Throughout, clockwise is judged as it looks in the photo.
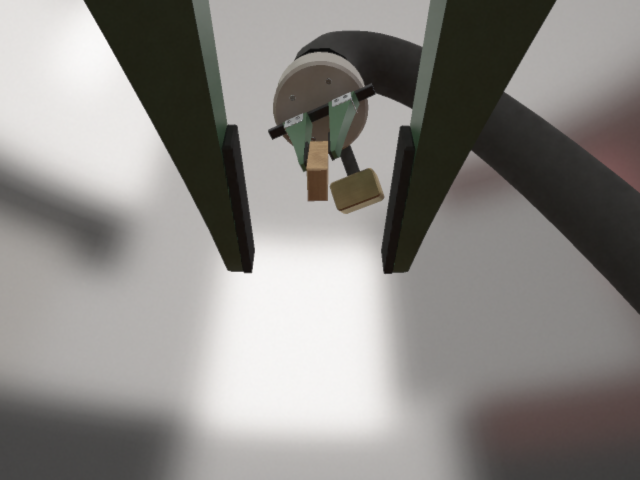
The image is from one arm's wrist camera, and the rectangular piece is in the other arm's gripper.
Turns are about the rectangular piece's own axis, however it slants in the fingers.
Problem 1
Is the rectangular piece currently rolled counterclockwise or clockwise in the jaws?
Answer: clockwise
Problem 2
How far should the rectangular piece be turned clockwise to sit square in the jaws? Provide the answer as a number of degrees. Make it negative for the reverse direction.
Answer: -23.1
